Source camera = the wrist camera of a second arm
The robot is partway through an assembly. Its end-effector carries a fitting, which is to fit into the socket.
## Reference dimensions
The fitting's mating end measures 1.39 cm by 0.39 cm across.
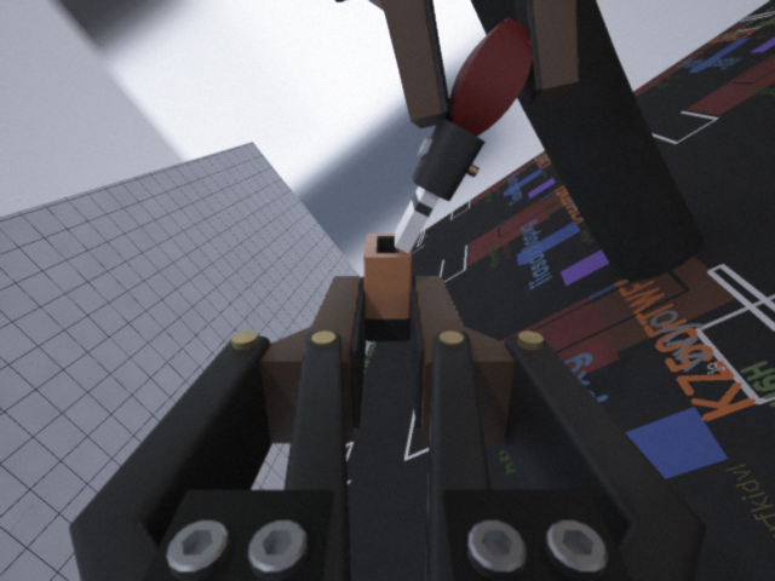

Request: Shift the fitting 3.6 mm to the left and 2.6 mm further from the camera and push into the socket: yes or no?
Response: No. Swing the fitting's back end 27 degrees to the left, pivoting on its leading end. Then make that move, and guide it straight in.

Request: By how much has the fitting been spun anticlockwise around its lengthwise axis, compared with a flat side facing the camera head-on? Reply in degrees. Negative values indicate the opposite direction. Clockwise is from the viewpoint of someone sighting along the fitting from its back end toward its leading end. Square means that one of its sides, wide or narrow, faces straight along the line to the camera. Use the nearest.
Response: 8

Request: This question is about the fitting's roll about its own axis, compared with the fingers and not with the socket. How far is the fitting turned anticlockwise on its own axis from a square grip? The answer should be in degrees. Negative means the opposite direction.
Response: 12
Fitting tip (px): (401, 243)
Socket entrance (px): (387, 244)
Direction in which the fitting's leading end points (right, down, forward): [-0.45, 0.83, 0.33]
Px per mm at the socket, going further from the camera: 1.1
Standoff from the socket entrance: 1.1 mm
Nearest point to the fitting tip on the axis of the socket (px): (387, 240)
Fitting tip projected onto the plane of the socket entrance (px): (401, 247)
